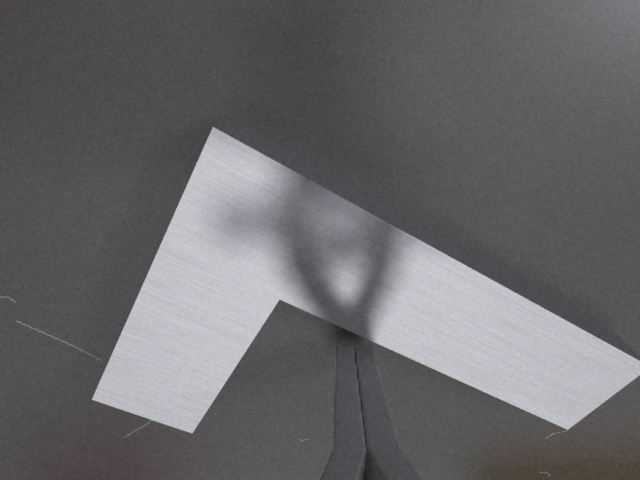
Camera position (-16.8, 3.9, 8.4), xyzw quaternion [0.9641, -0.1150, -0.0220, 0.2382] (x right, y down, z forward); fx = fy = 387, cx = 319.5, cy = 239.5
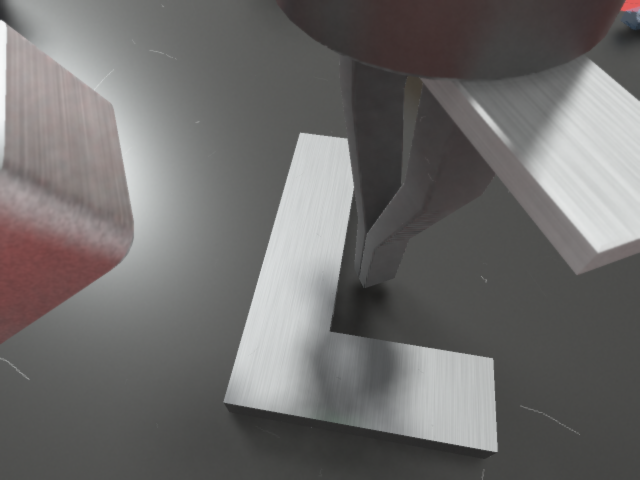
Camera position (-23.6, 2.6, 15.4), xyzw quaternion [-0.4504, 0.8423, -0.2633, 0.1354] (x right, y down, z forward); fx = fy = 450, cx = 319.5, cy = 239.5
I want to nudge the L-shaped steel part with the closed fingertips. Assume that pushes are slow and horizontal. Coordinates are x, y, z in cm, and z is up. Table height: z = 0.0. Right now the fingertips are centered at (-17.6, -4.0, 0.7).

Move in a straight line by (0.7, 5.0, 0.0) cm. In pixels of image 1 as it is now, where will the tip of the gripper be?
(340, 190)

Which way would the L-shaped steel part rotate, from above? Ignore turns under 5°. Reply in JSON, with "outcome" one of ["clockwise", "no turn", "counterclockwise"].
{"outcome": "counterclockwise"}

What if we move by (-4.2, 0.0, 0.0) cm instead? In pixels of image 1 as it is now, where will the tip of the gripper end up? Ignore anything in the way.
(207, 390)

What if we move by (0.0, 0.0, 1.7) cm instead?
(359, 418)
